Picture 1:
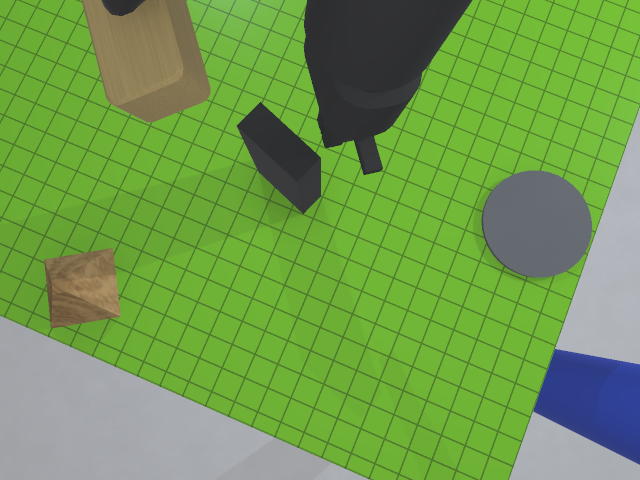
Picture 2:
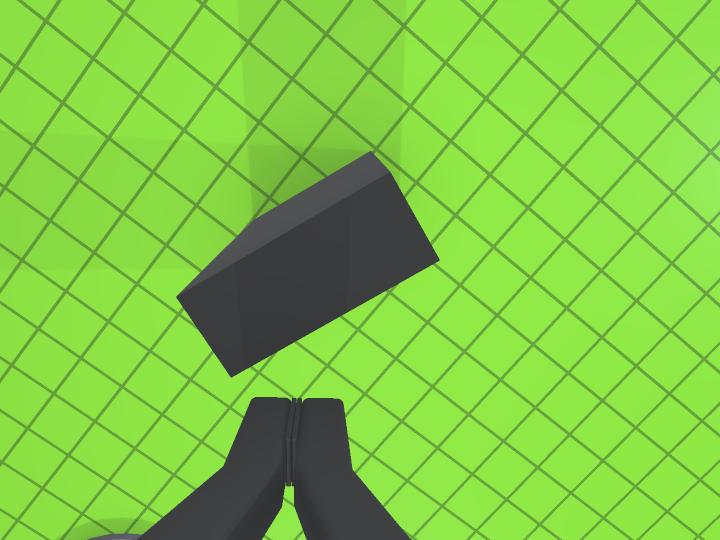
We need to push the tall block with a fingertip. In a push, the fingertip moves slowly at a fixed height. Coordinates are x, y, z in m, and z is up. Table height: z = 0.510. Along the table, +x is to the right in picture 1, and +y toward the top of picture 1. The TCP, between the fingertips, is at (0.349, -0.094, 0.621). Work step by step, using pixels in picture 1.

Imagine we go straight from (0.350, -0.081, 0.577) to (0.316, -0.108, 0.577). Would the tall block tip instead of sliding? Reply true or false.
Center of mass: (284, 165)
Path: (330, 135) to (284, 171)
The push is 0.067 m up, and the edge of the base is 0.013 m past the center of mass.
Tipping takes table friction over about 0.2, and most tables have more.
Answer: true
